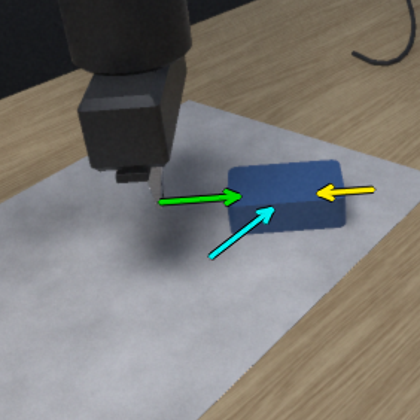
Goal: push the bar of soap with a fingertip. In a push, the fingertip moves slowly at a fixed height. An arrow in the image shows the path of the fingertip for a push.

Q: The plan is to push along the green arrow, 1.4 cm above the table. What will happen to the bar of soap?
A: It slides along with almost no turn.
